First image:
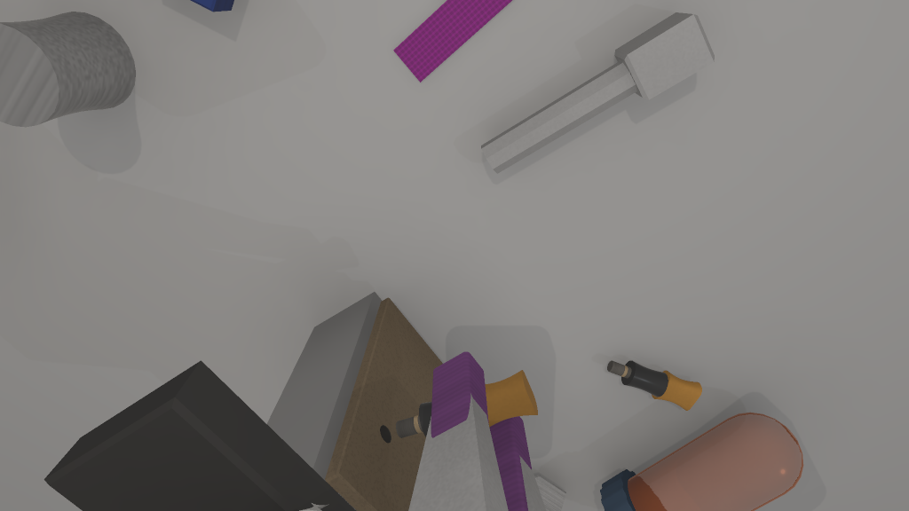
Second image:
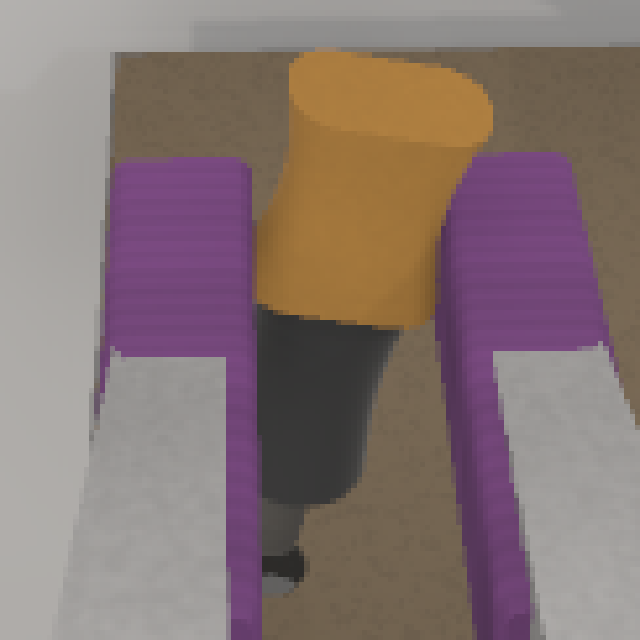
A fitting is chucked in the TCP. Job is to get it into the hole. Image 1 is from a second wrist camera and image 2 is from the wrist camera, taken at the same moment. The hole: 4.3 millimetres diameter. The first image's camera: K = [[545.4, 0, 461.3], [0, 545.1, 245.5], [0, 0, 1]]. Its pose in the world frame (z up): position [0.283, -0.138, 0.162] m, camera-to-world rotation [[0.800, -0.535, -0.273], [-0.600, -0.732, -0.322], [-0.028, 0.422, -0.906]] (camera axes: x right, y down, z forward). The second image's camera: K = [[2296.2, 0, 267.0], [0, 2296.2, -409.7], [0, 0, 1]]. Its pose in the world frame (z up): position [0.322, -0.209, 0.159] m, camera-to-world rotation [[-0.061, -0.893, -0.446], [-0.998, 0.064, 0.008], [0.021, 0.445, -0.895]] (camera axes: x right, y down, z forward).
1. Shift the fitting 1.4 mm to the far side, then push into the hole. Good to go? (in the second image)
No. Tilt the fitting's back end 12 degrees left, pivoting on its tip. Then make that move, and slide it straight in.
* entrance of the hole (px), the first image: (385, 434)
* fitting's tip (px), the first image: (399, 429)
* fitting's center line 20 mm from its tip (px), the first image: (476, 407)
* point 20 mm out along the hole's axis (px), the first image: (453, 400)
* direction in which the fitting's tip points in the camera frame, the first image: [-0.93, 0.32, 0.19]
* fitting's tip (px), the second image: (265, 530)
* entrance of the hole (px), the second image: (269, 565)
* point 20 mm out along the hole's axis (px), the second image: (269, 319)
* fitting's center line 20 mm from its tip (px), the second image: (337, 281)
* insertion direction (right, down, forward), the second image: [0.00, 0.90, 0.45]
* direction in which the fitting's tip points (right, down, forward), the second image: [-0.20, 0.88, 0.44]
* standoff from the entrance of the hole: 4.6 mm
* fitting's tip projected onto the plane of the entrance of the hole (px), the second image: (265, 583)
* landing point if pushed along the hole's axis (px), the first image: (384, 437)

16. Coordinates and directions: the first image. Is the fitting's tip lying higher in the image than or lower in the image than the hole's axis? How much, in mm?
0.5 mm lower
